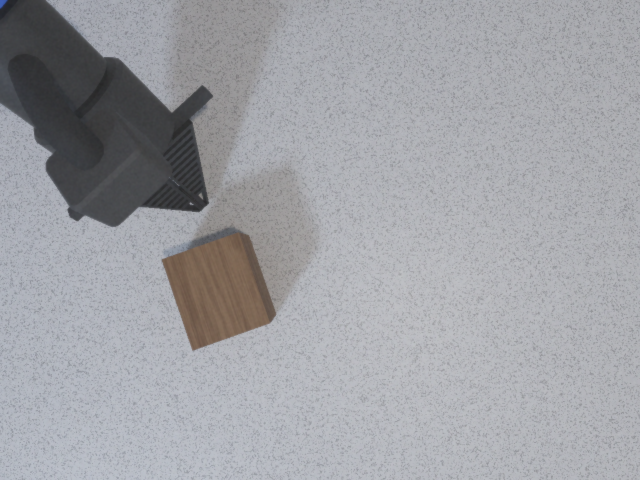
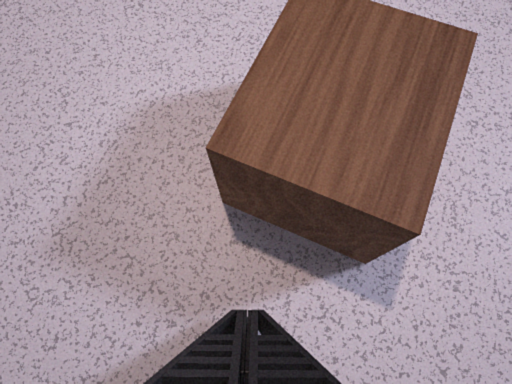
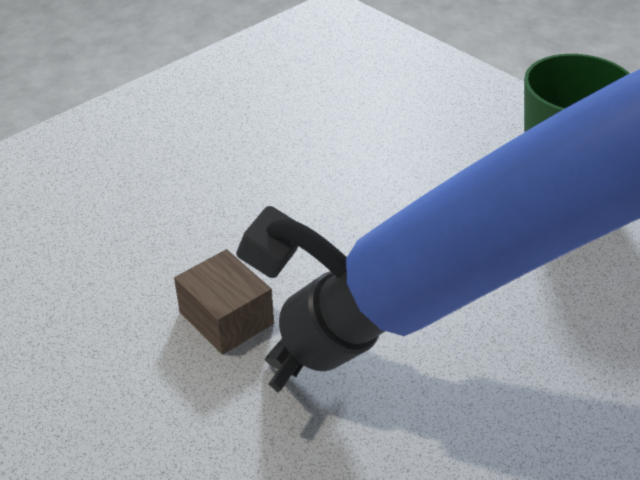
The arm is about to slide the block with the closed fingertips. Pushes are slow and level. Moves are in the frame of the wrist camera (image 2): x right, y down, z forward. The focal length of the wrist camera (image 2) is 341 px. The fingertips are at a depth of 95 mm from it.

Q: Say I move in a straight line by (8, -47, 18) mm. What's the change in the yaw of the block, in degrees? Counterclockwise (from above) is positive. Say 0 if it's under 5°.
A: -20
